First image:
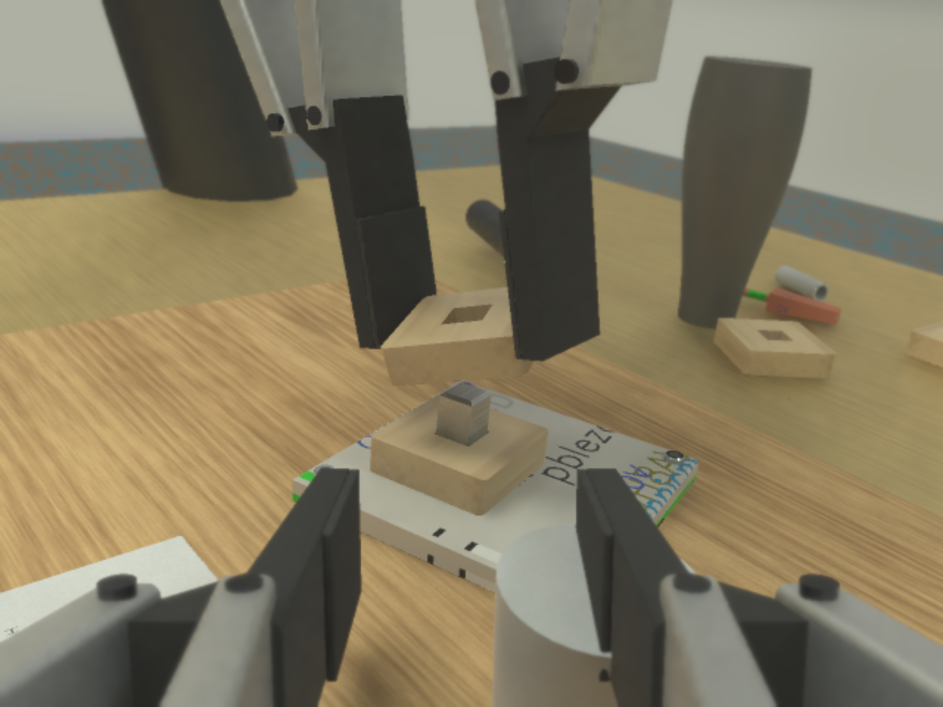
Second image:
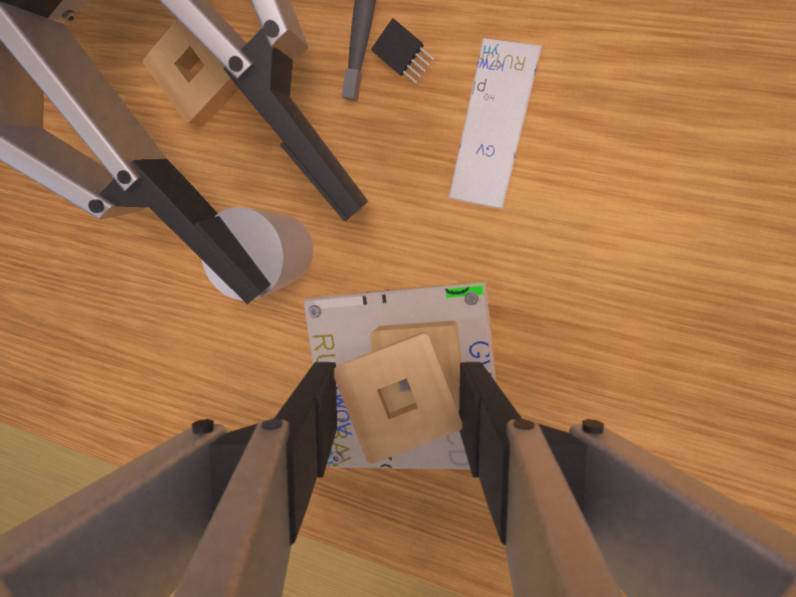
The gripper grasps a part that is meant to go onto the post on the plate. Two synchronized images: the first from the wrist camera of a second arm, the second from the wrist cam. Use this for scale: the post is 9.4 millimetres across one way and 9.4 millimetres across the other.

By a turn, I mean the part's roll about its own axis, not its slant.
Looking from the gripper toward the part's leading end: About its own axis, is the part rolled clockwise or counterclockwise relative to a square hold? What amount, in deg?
counterclockwise, 21 deg
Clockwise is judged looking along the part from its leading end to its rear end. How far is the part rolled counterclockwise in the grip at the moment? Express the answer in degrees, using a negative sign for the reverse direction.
-21
